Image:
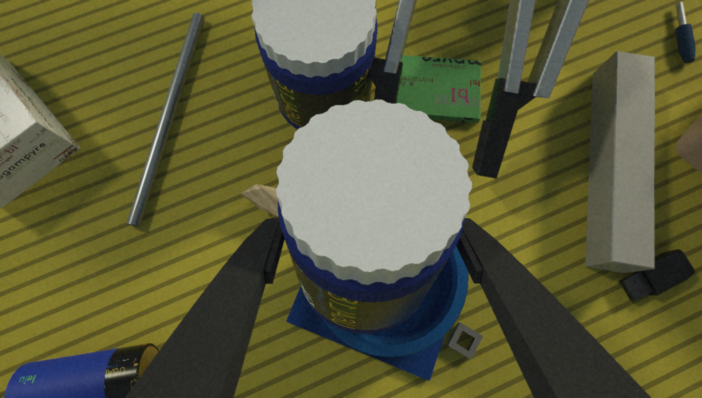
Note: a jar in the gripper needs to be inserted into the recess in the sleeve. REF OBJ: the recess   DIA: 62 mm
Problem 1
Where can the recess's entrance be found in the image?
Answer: (389, 273)
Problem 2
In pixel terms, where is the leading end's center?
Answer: (363, 267)
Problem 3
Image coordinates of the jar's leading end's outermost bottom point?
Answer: (364, 329)
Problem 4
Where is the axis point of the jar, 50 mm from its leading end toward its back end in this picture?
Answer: (368, 223)
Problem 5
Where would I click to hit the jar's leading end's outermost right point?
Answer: (424, 267)
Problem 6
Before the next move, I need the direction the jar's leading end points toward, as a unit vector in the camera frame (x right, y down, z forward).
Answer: [-0.01, 0.45, 0.90]
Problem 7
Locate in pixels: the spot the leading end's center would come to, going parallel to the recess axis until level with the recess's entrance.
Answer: (362, 270)
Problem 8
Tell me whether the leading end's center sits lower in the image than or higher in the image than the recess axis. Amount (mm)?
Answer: higher, 1 mm
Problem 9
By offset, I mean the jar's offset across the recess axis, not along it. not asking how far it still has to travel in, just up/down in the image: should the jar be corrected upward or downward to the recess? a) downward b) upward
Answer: a
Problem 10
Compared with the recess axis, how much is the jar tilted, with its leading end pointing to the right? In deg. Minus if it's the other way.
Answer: 0
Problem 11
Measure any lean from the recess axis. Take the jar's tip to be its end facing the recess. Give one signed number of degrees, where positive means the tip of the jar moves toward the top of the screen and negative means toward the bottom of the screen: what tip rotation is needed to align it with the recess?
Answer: 13
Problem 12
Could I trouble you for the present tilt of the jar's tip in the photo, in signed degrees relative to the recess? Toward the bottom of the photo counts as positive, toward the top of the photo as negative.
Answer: +13°
